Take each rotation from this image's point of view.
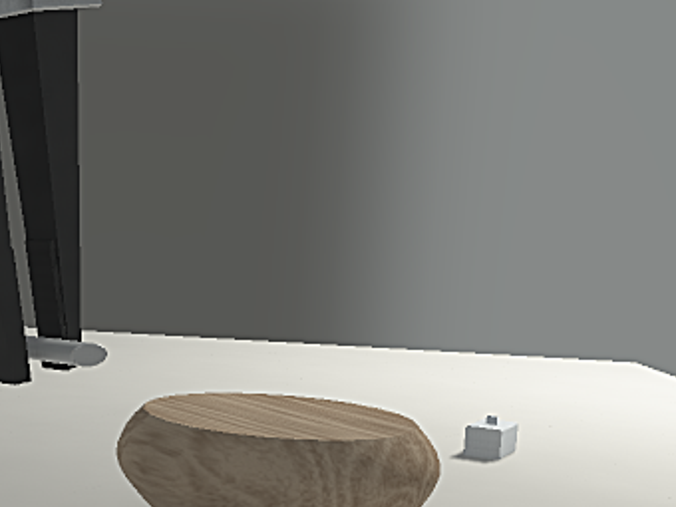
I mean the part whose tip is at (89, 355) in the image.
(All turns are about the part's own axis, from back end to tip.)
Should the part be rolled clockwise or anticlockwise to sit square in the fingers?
Anticlockwise

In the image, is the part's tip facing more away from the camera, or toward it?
Toward
